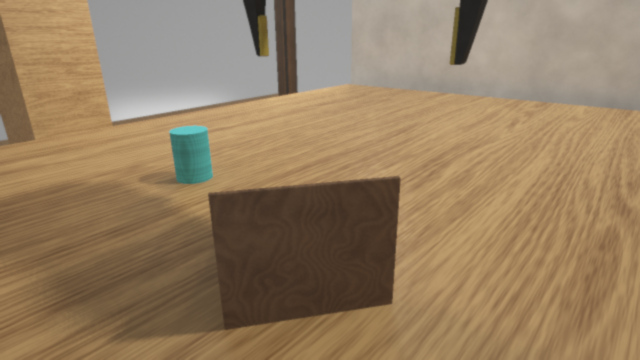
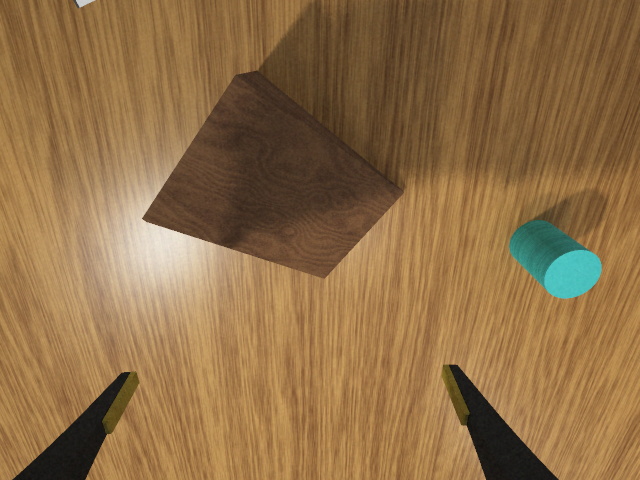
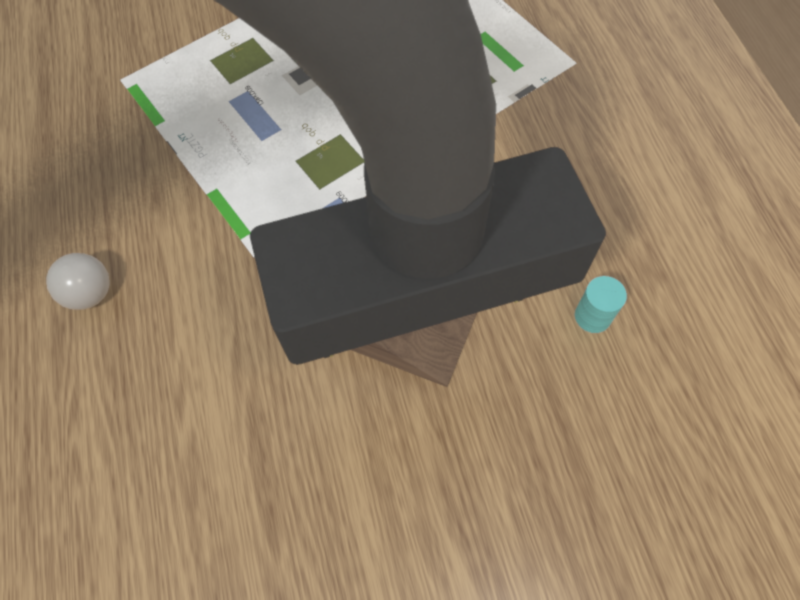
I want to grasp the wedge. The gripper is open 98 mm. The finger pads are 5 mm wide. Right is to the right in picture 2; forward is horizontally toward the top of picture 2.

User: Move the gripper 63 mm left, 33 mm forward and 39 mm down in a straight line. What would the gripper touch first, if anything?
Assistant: Nothing
